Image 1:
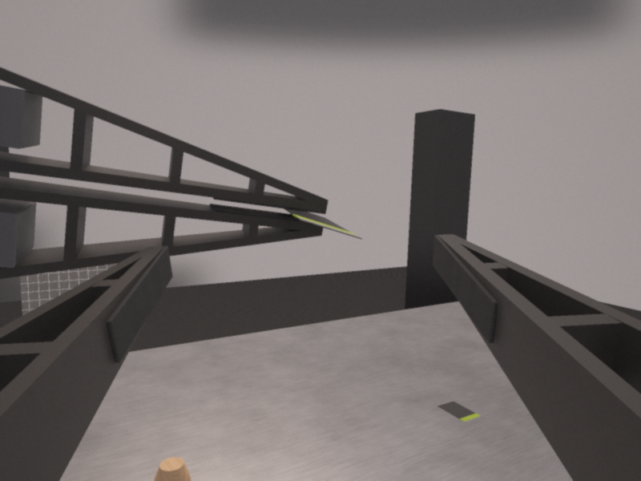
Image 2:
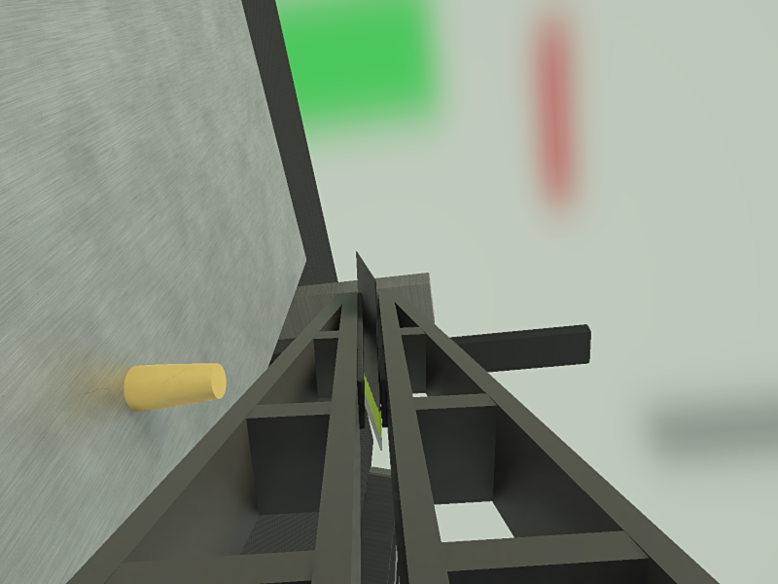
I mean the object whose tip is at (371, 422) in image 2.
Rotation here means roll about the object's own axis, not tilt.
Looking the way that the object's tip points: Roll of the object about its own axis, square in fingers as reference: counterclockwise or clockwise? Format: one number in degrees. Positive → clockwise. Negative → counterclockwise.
-10

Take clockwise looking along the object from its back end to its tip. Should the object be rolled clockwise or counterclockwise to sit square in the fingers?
Clockwise

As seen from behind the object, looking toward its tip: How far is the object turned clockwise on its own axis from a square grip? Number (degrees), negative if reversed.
-10

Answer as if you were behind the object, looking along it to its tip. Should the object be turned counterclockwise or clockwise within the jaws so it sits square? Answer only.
Clockwise
